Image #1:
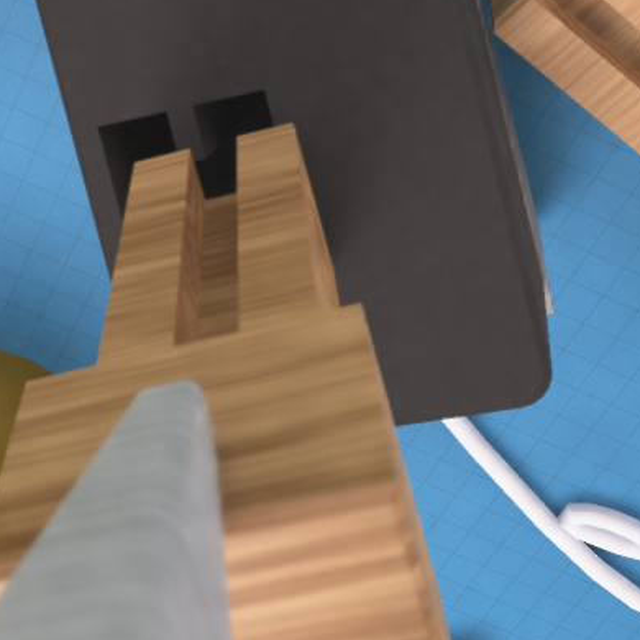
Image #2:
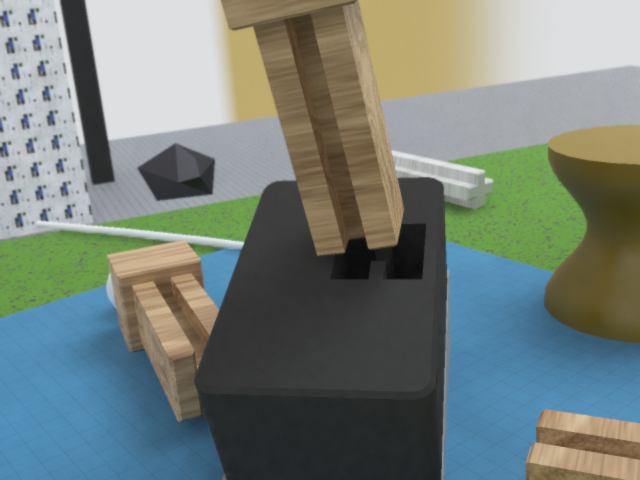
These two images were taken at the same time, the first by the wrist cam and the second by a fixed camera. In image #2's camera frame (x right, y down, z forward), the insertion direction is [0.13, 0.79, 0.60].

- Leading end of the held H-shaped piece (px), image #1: (234, 213)
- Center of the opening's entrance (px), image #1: (201, 193)
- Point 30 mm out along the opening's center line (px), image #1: (160, 240)
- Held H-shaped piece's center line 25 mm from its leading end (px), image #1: (235, 276)
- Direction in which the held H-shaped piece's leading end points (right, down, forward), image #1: [0.06, -0.28, 0.96]
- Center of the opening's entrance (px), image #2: (379, 250)
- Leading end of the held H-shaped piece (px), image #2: (362, 234)
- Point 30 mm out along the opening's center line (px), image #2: (372, 178)
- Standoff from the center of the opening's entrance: 4.2 mm
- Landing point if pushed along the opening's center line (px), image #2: (363, 244)
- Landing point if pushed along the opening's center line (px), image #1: (239, 207)

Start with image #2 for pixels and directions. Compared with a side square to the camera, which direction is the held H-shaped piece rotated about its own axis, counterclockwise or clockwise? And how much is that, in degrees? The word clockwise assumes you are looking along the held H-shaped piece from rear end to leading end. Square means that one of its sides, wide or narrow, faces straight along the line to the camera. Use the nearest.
14° clockwise

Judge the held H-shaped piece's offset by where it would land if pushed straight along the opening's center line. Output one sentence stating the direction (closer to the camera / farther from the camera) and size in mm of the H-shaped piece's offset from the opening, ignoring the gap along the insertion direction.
The H-shaped piece is 4.7 mm farther from the camera.

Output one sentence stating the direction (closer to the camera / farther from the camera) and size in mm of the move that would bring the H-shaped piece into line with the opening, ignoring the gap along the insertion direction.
Move it 4.7 mm closer to the camera.

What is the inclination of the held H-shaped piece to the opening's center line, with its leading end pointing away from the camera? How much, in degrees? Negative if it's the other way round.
-11

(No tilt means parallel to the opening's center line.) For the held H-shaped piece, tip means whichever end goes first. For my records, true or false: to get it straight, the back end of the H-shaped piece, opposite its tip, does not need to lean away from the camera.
True

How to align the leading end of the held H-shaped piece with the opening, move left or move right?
Right

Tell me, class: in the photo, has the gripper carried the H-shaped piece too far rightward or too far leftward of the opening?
It has carried it too far leftward.
